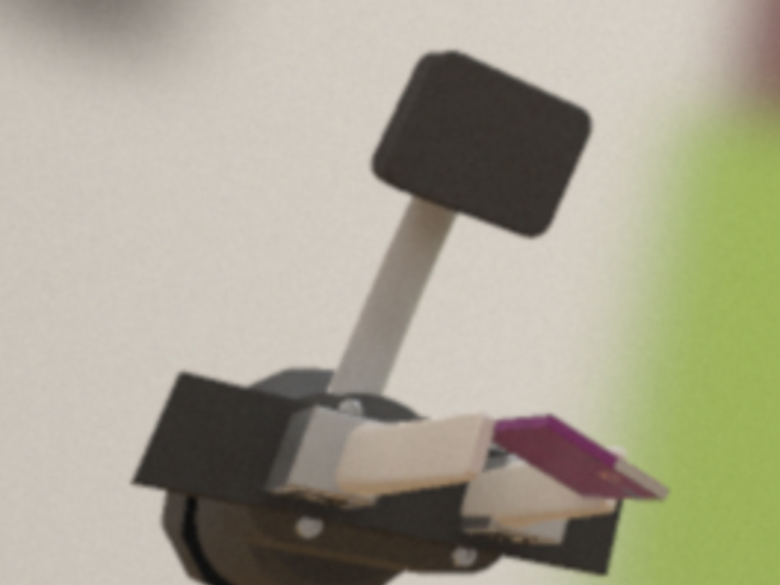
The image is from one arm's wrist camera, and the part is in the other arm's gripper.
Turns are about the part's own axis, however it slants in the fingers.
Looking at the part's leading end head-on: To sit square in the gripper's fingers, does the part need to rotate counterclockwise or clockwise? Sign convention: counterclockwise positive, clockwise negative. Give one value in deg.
16
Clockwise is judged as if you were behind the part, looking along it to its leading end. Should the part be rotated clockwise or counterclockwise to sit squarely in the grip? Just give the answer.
clockwise
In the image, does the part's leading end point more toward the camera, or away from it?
toward
